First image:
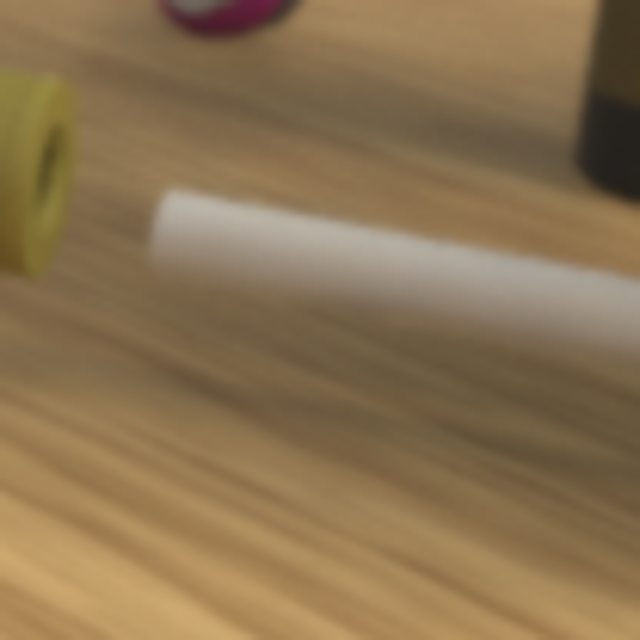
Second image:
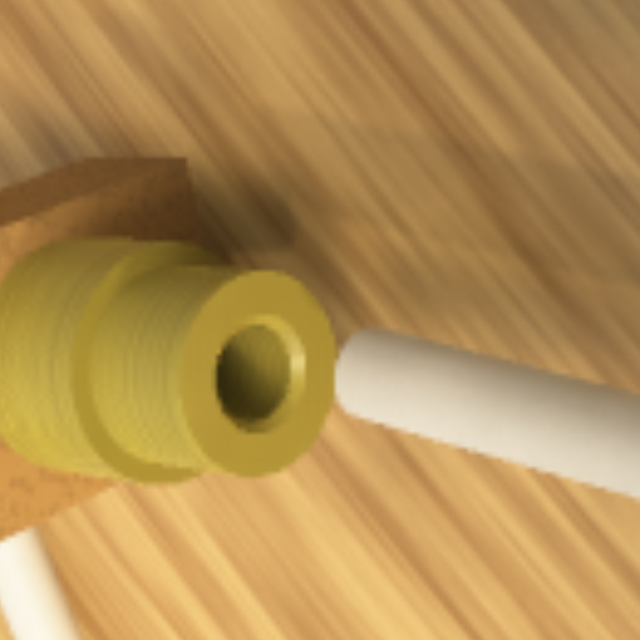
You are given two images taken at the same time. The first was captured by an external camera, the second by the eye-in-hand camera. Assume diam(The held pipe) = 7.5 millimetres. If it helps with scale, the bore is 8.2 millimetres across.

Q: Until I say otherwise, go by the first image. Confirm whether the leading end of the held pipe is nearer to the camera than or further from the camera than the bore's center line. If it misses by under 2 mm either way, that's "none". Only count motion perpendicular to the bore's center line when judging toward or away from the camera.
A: none
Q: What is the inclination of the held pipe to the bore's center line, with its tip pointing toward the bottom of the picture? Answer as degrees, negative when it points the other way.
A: -2
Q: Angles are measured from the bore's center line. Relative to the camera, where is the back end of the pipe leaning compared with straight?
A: Toward the camera
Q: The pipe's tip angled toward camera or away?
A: away
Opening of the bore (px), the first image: (50, 180)
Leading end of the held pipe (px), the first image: (166, 234)
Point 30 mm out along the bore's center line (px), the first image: (385, 234)
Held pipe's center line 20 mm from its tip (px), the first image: (383, 276)
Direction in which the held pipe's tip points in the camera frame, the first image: [-0.92, -0.24, 0.31]
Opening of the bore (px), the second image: (260, 374)
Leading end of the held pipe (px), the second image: (368, 371)
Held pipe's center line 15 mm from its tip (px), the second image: (495, 406)
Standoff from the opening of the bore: 10.9 mm
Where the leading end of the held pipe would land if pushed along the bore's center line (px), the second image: (286, 363)
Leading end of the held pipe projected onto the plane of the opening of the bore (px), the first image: (46, 214)
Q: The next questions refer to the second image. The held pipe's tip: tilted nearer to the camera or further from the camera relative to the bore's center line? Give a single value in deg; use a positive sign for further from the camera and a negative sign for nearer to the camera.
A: -3
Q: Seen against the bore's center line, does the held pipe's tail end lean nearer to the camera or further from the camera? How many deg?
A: 3° further
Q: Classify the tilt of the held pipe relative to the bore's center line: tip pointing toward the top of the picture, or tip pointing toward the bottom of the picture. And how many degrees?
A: 6° up
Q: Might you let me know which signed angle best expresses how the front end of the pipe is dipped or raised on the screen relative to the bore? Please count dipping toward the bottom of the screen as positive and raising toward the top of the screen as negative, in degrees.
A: -6°
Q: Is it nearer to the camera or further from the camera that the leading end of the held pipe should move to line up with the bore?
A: Nearer
